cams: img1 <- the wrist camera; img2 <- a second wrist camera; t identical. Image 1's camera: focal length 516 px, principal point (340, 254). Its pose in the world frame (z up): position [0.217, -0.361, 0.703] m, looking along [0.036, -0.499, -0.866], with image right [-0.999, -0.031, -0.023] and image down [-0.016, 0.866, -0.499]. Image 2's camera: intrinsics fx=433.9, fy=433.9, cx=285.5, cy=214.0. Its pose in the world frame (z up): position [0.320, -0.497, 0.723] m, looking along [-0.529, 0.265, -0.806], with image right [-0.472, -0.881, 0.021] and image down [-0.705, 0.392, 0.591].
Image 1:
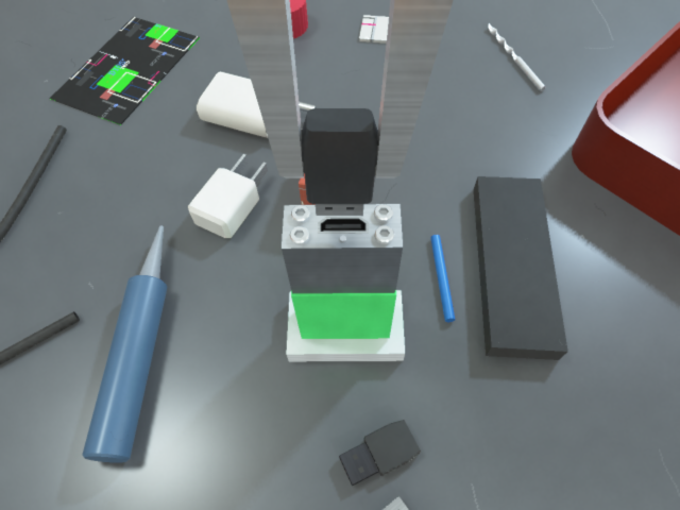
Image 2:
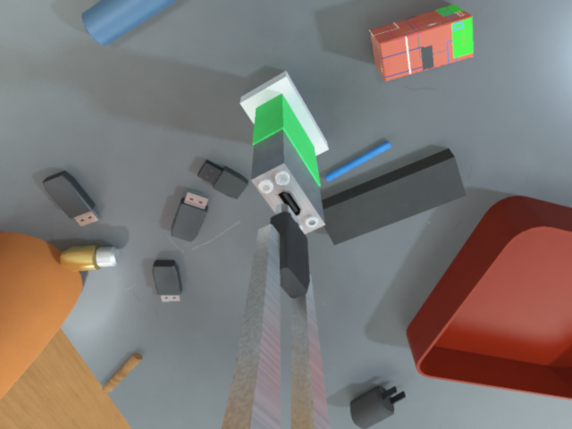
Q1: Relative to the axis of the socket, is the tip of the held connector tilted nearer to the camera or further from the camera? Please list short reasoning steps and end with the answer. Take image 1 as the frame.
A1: If it were straight, the held connector would be seen about 35° from end-on
It's seen about 33° from end-on
Its back end leans 35 - 33 = 2° nearer to the camera, so its tip points further from the camera
Final answer: further

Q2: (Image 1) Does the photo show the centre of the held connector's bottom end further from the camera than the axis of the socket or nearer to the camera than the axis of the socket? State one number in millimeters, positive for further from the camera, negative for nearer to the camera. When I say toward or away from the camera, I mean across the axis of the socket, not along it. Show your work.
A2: Image 1: tip at (339, 209), socket at (343, 224)
Image 2: tip at (289, 214), socket at (290, 203)
Let g be the gap along the axis, d the offset away from image 1's camera, and s the offset to the right in image 1
s ≈ -0.9 mm
In image 1 it looks 4.5 mm out along the axis: 0.55 g + 0.84 d = 4.5
In image 2 it looks 4.6 mm out along the axis: 0.57 g - 0.4 d + 0.72 s = 4.6
Solving: g = 8.9 mm, d = -0.5 mm
Final answer: -0.5

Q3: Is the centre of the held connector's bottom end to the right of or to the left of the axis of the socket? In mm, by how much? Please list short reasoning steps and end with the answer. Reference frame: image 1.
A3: Tip at (339, 209), socket at (343, 224)
Gap along the axis ≈ 8.9 mm
Pushed straight in, it lands at (340, 226)
Its miss has a component of 3.0 px to the left
Scale that way ≈ 3.18 px/mm
Offset = 3.0 / 3.18 = 0.9 mm
Final answer: left, 0.9 mm

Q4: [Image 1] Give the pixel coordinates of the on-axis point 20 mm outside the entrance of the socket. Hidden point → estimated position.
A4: (341, 185)

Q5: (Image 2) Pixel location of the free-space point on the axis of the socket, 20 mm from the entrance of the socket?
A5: (292, 232)

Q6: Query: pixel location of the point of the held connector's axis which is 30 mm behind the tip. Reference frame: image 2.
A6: (289, 265)

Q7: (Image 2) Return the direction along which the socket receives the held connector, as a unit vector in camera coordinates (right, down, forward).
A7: [-0.02, -0.59, 0.81]

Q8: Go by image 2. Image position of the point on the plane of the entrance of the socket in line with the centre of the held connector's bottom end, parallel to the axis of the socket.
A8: (288, 202)
